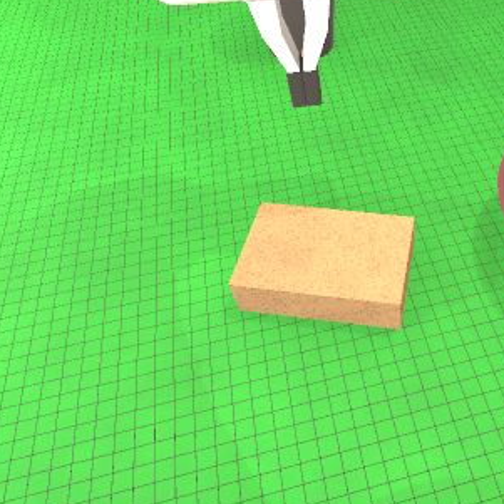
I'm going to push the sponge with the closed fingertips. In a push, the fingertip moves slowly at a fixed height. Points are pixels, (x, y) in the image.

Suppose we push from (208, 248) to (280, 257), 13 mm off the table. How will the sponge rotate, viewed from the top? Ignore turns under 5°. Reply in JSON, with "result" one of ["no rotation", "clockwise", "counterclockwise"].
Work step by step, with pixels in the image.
In the image, it goes mostly right.
The center of mass is at (328, 263).
The push's line passes through the center of mass.
Pushing right, through the center of mass, slides it with almost no turn.
Answer: {"result": "no rotation"}
